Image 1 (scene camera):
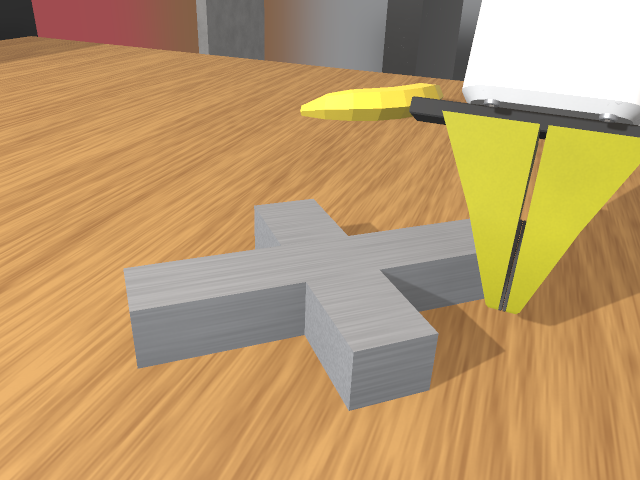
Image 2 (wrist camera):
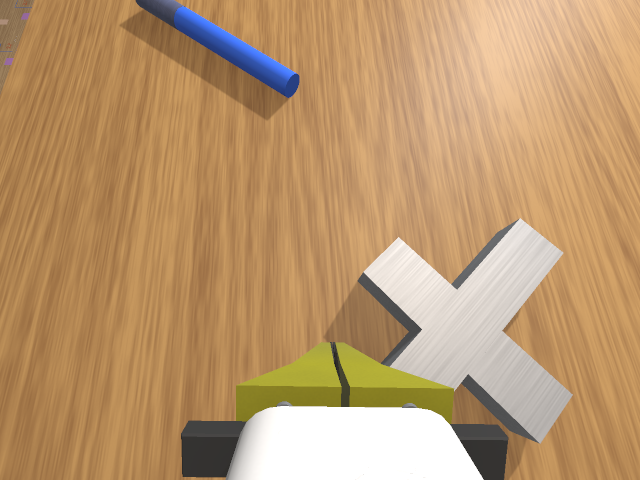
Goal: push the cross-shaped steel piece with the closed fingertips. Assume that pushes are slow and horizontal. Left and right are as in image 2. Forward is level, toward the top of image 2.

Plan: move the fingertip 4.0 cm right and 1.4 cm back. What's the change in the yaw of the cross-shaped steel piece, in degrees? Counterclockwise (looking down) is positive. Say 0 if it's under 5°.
23

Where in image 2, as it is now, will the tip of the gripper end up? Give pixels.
[417, 379]

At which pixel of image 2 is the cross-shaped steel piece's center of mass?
[452, 331]

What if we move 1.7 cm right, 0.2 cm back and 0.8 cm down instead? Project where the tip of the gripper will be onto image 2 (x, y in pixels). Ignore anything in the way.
[364, 351]

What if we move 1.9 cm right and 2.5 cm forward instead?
[369, 296]
